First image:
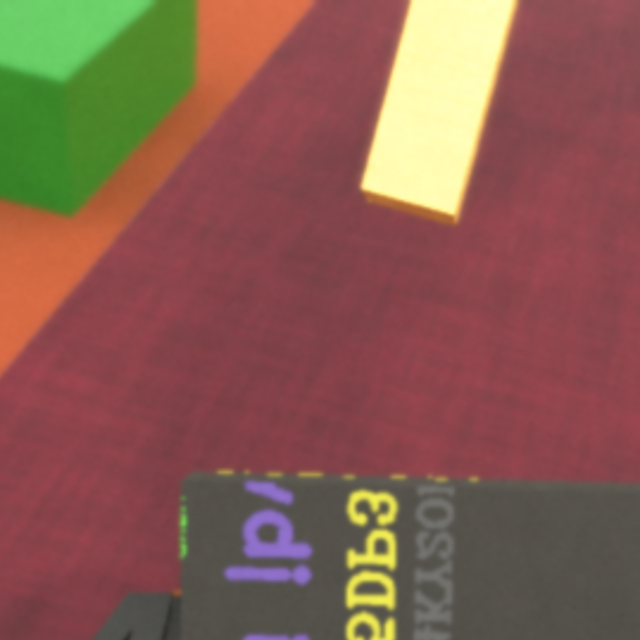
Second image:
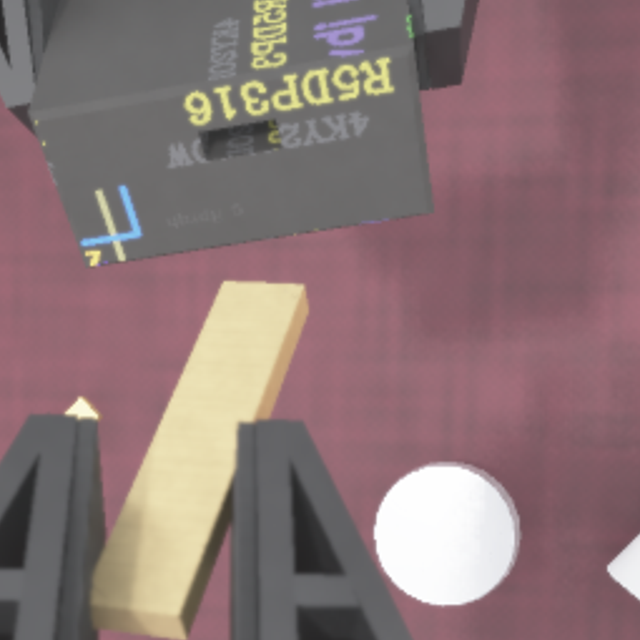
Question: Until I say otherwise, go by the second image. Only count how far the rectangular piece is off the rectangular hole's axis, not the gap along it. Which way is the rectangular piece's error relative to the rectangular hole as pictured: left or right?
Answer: Right
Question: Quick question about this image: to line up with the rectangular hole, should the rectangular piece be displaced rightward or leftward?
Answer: It should be displaced leftward.
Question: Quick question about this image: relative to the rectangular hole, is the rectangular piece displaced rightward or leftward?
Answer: It's displaced rightward.
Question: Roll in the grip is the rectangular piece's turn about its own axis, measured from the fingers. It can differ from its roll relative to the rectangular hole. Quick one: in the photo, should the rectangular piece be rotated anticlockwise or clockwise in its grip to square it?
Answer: It should be rotated clockwise in its grip.
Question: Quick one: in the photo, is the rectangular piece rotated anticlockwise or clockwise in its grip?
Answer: It's rotated anticlockwise in its grip.
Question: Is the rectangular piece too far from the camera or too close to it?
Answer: Too far from the camera, by 2.1 mm.
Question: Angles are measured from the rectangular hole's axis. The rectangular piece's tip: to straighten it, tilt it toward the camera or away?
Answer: Away, by 4°.
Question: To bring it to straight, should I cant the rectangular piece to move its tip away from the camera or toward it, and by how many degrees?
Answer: Tip away from the camera, 4°
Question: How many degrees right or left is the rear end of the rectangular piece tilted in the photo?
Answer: 14° left.
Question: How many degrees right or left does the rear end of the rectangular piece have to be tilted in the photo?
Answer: 14° right.
